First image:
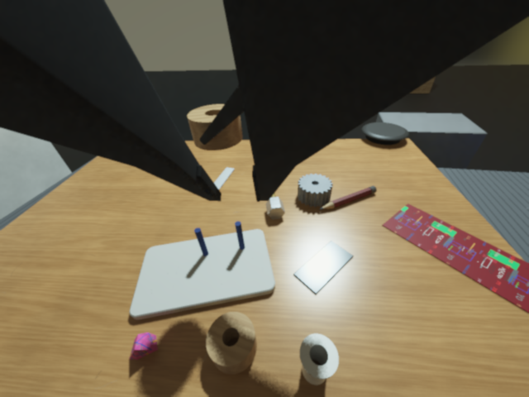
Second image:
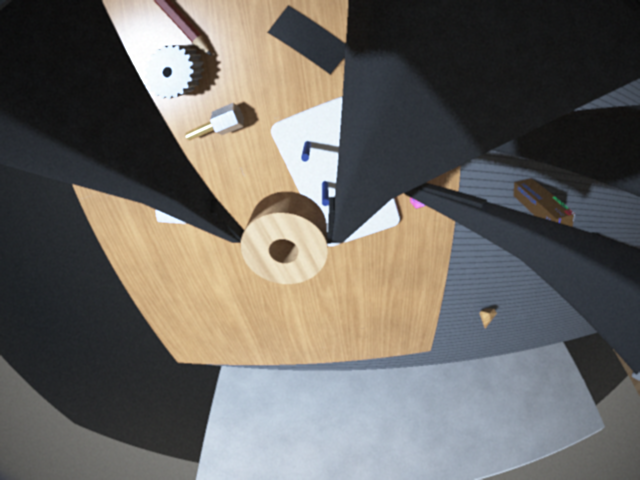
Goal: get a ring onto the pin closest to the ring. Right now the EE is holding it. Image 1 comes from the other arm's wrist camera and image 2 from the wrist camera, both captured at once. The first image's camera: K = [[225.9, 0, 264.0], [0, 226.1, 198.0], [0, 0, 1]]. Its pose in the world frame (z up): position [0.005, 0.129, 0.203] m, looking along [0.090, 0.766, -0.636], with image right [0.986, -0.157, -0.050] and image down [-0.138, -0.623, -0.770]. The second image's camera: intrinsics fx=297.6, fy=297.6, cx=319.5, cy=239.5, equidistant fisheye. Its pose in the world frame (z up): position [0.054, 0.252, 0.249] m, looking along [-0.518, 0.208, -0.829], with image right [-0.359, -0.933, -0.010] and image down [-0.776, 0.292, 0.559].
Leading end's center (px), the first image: [218, 139]
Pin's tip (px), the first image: [237, 223]
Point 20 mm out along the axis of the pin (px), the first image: [235, 208]
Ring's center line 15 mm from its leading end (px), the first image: [215, 119]
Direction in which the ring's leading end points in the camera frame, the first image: [0.05, 0.77, 0.64]
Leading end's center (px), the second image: [288, 226]
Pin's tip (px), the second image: [305, 158]
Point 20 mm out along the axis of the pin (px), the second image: [303, 167]
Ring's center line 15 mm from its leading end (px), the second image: [284, 244]
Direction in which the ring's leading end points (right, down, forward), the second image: [0.01, -0.56, 0.83]
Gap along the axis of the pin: 0.086 m
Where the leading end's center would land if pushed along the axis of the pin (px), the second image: [300, 164]
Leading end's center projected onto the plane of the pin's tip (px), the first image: [234, 220]

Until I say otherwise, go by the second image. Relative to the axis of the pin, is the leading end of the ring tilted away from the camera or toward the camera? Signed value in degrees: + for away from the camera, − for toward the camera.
0

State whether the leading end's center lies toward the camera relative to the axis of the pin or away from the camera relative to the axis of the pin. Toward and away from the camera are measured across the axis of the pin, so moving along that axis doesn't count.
Away

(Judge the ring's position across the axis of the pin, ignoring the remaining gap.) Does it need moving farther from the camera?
No.

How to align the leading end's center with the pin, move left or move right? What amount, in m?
Right, 0.002 m

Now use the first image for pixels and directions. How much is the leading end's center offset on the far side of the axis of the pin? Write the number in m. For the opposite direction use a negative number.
0.005
